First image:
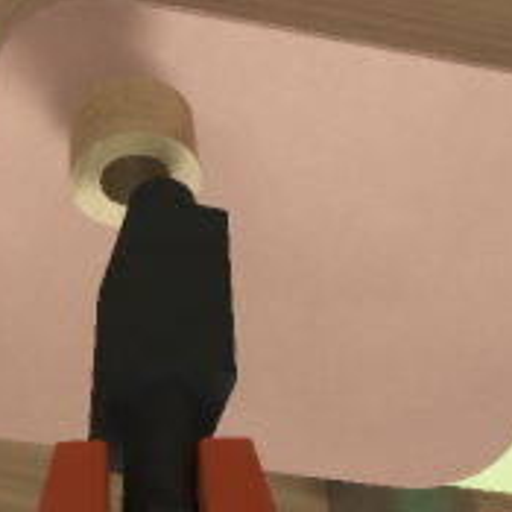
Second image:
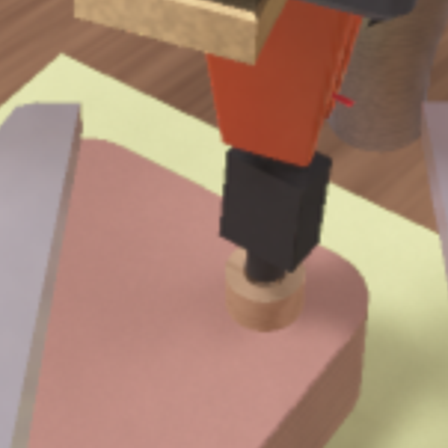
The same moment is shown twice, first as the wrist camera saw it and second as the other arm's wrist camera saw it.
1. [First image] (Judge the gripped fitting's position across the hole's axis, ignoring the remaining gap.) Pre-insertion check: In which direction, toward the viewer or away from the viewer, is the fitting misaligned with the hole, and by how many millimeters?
Toward the viewer, 0.7 mm

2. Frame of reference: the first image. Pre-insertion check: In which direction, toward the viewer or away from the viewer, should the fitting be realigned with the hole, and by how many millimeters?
Away from the viewer, 0.7 mm

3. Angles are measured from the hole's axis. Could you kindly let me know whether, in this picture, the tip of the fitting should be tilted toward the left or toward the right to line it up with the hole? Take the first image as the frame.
The tip should be tilted toward the left.

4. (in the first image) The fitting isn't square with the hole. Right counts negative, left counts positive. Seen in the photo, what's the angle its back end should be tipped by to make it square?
-4°

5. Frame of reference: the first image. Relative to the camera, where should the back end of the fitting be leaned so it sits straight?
Away from the camera

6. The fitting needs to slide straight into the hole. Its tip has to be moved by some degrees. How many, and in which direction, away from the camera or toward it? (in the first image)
4 degrees, toward the camera.
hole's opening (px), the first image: (135, 181)
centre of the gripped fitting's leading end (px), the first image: (161, 202)
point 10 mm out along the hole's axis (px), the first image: (141, 267)
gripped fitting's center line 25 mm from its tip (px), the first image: (159, 445)
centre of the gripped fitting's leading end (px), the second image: (265, 268)
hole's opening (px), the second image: (265, 270)
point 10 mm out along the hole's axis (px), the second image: (265, 227)
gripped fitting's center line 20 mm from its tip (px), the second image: (277, 171)
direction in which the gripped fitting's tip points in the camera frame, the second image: [-0.09, 0.77, 0.63]
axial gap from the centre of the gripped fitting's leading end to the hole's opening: 3.4 mm
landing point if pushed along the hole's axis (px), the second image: (265, 282)
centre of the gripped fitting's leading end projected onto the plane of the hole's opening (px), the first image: (159, 174)

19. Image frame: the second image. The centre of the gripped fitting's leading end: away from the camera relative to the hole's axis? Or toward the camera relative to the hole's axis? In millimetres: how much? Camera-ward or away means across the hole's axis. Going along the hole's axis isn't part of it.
toward, 2.4 mm

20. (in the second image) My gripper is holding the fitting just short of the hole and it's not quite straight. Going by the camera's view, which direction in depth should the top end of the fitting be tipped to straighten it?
Toward the camera
